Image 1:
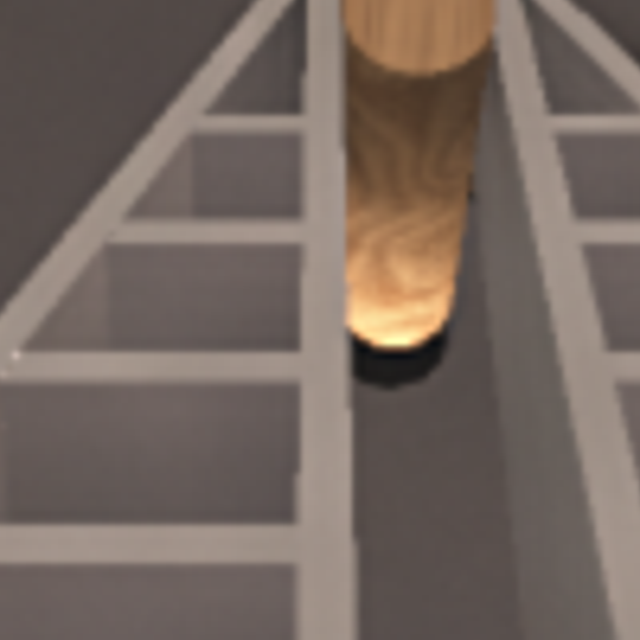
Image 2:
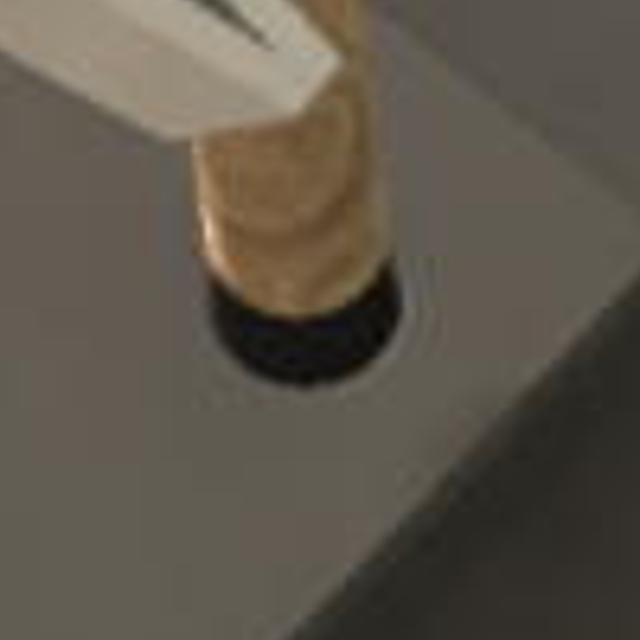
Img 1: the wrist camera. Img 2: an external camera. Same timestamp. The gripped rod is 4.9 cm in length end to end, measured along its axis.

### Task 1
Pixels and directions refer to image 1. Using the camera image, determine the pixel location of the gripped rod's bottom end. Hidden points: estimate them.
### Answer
[394, 290]

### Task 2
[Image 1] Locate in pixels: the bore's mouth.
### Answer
[388, 327]

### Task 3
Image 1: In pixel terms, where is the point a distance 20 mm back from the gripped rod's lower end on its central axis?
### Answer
[402, 193]

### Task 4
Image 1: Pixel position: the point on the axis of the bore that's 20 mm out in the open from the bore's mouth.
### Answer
[395, 240]

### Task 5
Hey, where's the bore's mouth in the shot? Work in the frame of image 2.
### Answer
[307, 299]

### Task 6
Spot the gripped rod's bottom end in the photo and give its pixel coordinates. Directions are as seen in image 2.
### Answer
[297, 233]

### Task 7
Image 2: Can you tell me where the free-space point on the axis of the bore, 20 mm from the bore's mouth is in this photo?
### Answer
[286, 137]

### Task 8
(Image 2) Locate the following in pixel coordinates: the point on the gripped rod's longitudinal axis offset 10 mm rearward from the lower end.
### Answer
[286, 151]

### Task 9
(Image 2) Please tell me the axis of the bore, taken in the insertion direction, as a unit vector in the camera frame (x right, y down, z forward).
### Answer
[0.01, 0.32, 0.95]

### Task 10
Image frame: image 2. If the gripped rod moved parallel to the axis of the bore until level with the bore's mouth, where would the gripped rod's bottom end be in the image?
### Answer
[306, 303]

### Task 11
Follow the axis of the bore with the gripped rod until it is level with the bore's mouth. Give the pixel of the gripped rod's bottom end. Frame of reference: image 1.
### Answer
[391, 326]

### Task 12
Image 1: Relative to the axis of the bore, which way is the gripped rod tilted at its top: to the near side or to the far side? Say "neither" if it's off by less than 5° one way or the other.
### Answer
neither
